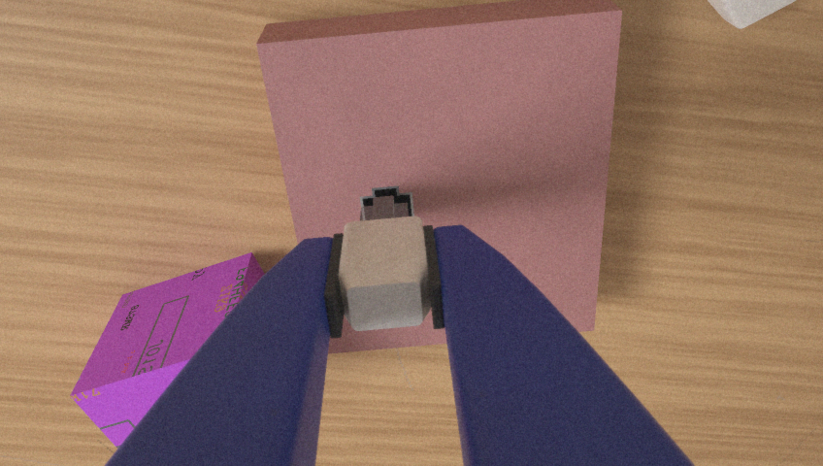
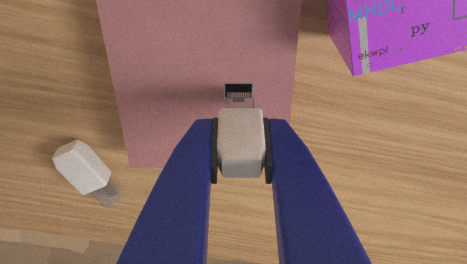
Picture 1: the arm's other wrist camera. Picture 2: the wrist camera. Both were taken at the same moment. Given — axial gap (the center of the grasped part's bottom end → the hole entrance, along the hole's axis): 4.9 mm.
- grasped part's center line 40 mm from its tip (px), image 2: (241, 162)
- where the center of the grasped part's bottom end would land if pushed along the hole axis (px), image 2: (239, 92)
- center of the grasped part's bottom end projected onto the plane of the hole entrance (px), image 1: (385, 206)
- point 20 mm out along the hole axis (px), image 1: (388, 252)
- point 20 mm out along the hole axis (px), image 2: (239, 114)
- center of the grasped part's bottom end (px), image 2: (239, 97)
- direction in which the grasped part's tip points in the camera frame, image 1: [-0.03, -0.43, 0.90]
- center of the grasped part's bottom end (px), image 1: (385, 216)
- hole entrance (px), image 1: (387, 208)
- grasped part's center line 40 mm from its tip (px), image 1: (385, 298)

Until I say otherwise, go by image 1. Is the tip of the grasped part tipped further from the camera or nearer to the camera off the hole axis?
further

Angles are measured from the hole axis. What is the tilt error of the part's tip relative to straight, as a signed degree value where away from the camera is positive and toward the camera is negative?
+7.0°
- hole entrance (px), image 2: (238, 91)
